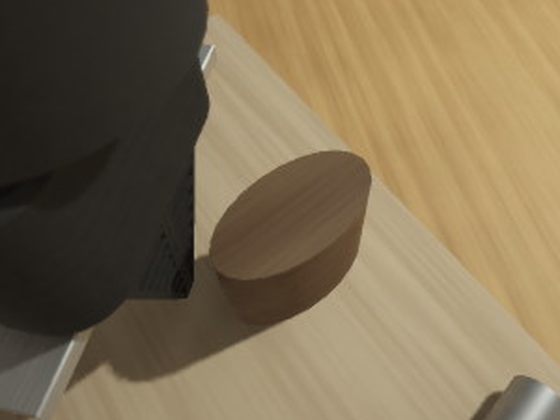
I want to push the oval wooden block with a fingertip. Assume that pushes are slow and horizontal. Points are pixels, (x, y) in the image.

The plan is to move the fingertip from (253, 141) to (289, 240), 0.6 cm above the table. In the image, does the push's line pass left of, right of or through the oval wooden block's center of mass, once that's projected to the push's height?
Through it

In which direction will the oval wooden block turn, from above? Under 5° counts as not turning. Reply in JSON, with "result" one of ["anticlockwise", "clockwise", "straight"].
{"result": "straight"}
